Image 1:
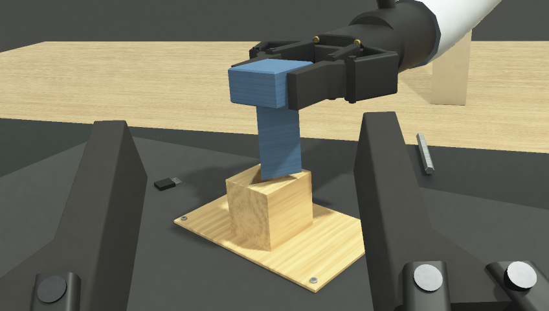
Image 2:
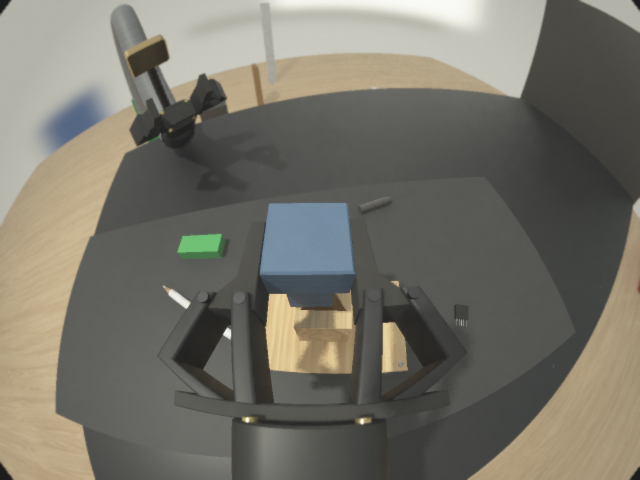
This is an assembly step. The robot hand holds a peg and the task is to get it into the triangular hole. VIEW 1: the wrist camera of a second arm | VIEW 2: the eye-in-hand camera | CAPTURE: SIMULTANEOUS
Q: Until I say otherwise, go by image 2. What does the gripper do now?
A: Roll the peg 3° clockwise, as seen from its tail end. Move the peg 8.4 mm to the right and 0.8 mm toward the viewer. Then slide it straight in.
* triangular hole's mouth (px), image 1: [268, 175]
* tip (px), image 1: [277, 172]
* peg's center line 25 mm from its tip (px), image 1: [275, 135]
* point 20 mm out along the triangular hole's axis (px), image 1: [266, 147]
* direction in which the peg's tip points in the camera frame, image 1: [0.06, 0.94, 0.33]
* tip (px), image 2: [311, 295]
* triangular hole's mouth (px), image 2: [323, 298]
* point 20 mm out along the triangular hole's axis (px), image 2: [323, 285]
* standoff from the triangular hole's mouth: 4.3 mm
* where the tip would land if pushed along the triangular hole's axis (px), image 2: [311, 298]
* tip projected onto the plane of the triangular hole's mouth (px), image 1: [277, 178]
